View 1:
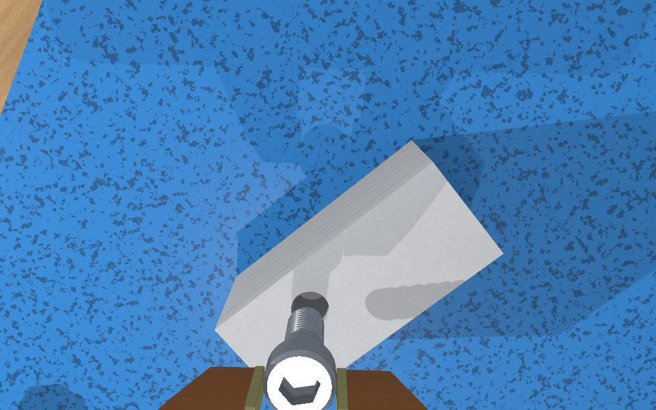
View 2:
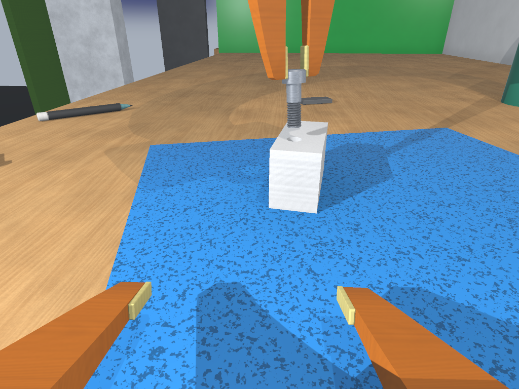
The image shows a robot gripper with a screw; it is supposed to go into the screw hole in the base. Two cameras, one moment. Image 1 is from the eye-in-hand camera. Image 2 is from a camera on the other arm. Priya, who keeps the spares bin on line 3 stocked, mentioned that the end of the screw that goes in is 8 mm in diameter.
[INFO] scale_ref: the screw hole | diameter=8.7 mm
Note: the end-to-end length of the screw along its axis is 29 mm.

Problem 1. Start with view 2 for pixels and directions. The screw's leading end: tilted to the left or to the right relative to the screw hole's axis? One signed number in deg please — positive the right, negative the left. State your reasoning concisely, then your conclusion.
Leading end at (294, 126)
20 mm back along its center line: (293, 88)
If it were straight, that would be at (295, 88)
The difference has a component of 2.1 px to the left
At about 1.93 px/mm, that's 2.1 / 1.93 = 1.1 mm
Its rear end leans asin(1.1 / 20) = 3° that way, so its leading end points to the right
Final answer: 3
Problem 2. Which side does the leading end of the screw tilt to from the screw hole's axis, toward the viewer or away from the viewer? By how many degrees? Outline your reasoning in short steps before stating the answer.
If it were straight, the screw would be seen about 75° from end-on
It's seen about 78° from end-on
Its rear end leans 78 - 75 = 3° away from the viewer, so its leading end points toward the viewer
Final answer: toward, 3°
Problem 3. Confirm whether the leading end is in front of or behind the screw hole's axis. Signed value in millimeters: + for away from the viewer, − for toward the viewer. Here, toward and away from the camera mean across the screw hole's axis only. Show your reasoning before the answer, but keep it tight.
View 2: leading end at (294, 126), screw hole at (294, 139)
View 1: leading end at (306, 323), screw hole at (310, 309)
Let g be the gap along the axis, d the offset away from view 2's camera, and s the offset to the right in view 2
s ≈ -0.4 mm
In view 2 it looks 6.8 mm out along the axis: 0.96 g + 0.29 d = 6.8
In view 1 it looks 3.1 mm out along the axis: 0.41 g - 0.7 d + 0.58 s = 3.1
Solving: g = 7.2 mm, d = -0.5 mm
Final answer: -0.5
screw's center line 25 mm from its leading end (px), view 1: (300, 375)
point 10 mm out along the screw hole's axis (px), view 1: (308, 329)
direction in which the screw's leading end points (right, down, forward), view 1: [0.00, -0.17, 0.99]
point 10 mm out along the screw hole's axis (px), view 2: (295, 121)
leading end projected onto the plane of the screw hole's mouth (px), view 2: (293, 139)
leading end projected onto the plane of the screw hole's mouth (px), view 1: (307, 309)
